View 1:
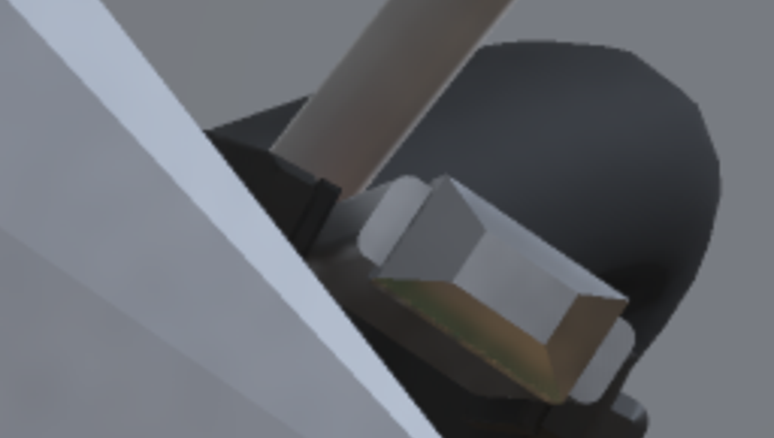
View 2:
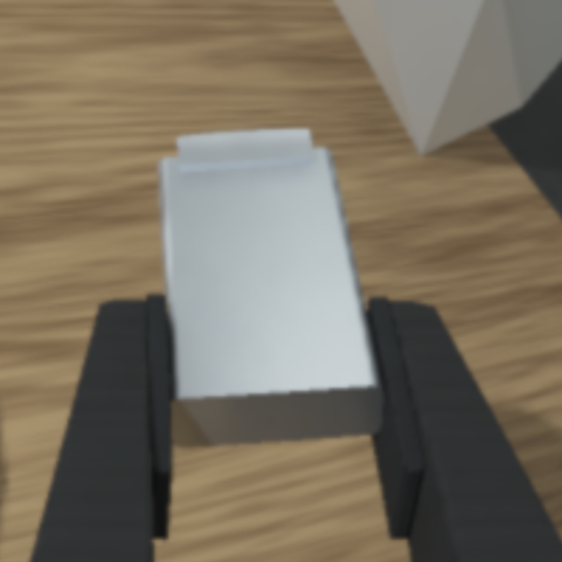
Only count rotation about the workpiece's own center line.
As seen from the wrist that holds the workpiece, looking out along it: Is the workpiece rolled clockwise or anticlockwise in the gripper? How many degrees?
5 deg anticlockwise
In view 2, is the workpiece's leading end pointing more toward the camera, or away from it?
away
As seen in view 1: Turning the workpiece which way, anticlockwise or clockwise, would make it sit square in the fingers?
anticlockwise
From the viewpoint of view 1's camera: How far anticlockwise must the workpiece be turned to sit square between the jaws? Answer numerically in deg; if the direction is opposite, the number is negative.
+5
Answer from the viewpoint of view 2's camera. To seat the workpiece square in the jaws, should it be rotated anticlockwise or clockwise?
clockwise
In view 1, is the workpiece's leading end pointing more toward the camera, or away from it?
toward
